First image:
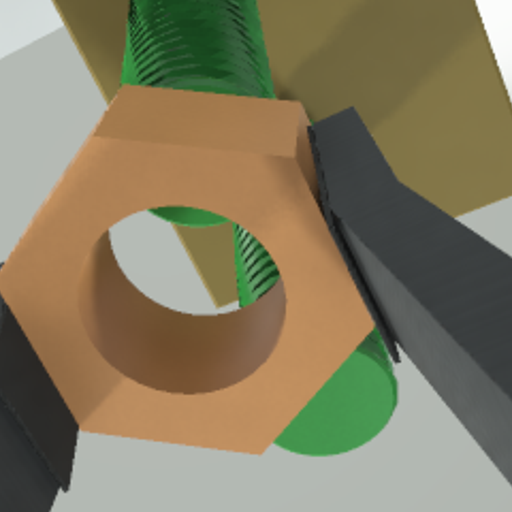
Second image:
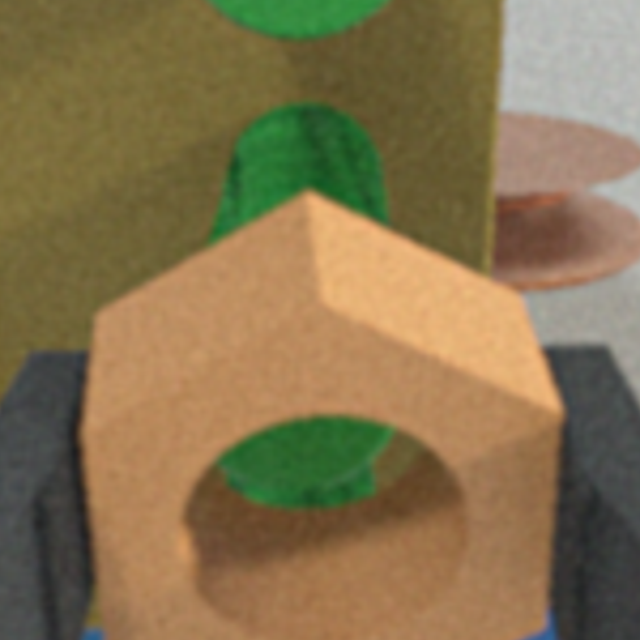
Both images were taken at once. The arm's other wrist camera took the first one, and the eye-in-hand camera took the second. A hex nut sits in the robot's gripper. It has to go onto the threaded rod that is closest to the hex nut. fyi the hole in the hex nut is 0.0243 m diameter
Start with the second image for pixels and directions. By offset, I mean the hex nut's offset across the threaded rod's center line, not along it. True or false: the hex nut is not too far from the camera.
True

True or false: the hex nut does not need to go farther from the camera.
False

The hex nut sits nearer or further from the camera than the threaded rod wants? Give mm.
Nearer, 4.2 mm.

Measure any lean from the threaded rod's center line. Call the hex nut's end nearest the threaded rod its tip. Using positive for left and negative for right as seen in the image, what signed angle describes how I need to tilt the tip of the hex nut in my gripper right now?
-4°

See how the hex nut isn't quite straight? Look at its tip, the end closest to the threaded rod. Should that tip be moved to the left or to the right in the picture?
Right

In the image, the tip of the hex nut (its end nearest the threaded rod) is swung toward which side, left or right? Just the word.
left

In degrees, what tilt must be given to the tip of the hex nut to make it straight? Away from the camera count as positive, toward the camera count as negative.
+9°

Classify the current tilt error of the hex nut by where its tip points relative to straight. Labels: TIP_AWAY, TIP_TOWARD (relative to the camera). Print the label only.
TIP_TOWARD

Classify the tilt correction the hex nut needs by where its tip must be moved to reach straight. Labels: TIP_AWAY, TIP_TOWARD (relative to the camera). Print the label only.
TIP_AWAY

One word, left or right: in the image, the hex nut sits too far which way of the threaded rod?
right
